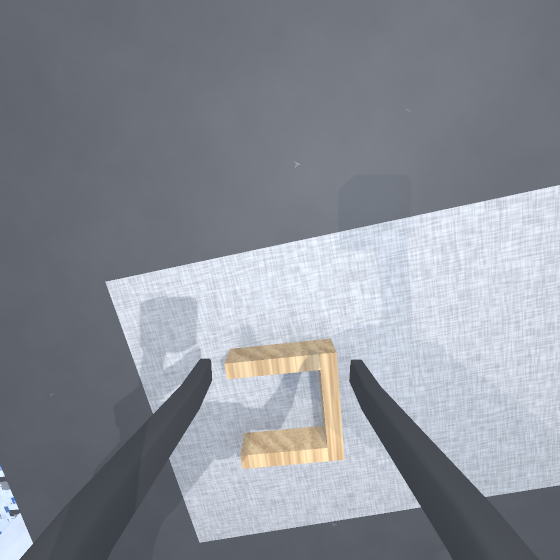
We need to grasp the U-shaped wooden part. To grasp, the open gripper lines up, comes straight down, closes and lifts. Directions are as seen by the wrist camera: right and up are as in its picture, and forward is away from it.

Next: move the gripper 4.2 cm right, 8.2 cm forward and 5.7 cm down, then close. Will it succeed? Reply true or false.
true
